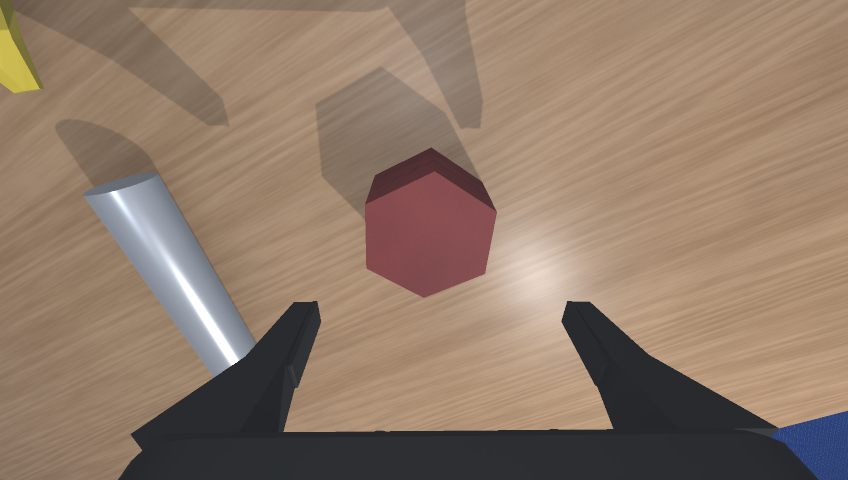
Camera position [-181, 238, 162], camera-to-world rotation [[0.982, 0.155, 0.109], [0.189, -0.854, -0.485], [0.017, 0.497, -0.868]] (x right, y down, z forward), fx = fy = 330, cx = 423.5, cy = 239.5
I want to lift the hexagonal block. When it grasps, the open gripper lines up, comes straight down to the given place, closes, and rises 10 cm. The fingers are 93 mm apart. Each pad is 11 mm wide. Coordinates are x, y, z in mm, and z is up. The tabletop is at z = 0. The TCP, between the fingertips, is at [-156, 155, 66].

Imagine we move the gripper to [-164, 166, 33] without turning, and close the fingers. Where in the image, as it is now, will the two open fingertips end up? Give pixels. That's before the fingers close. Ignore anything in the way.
[321, 239] and [528, 239]

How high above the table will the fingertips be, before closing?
33 mm

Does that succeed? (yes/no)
yes

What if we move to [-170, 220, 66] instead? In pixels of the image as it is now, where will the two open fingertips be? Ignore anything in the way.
[279, 132] and [608, 135]

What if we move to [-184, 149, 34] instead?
[277, 264] and [477, 264]

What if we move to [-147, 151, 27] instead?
[358, 265] and [546, 265]

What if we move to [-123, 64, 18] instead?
[385, 371] and [527, 370]

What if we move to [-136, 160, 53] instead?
[378, 287] and [600, 287]

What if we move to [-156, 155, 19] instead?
[343, 246] and [527, 247]

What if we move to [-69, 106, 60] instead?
[497, 400] and [682, 399]

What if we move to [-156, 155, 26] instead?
[341, 254] and [531, 254]
